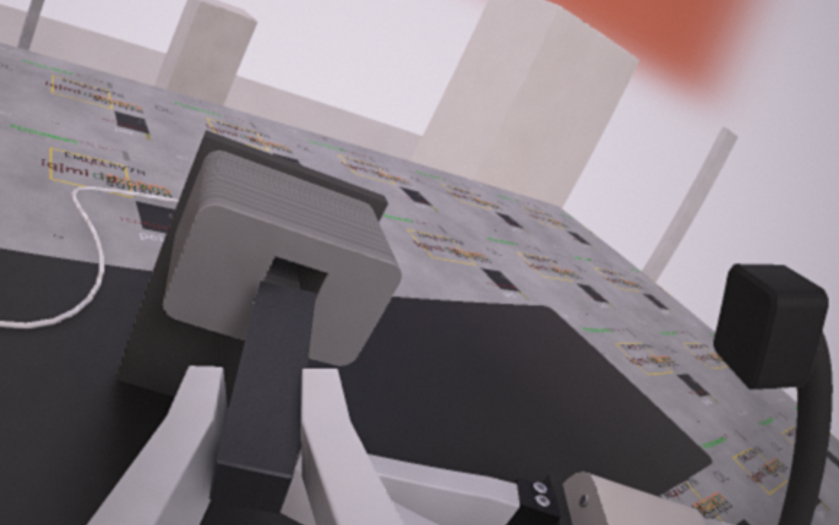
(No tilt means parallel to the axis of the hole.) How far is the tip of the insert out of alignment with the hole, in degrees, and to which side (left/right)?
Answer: 11 degrees, right
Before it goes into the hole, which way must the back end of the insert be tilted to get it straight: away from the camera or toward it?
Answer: The back end must be tilted 3° toward the camera.
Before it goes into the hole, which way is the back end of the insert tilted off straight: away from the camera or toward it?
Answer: The back end is tilted 3° away from the camera.
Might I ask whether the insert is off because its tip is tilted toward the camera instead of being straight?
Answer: Yes
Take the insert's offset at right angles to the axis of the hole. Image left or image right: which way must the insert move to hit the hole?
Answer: Image right
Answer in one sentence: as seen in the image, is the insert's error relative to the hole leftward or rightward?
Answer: Its error is leftward.
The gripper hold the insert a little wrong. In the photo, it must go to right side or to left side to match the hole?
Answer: Right side
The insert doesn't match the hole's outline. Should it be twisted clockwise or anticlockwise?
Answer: clockwise
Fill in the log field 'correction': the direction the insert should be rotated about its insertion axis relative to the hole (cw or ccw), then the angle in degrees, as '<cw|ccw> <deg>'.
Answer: cw 12
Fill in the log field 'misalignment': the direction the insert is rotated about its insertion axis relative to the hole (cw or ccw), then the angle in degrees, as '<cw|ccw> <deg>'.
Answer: ccw 12
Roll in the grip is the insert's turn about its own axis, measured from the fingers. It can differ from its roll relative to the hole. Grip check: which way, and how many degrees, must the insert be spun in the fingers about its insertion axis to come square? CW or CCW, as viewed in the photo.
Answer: CCW 12°
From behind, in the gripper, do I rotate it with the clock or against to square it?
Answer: against
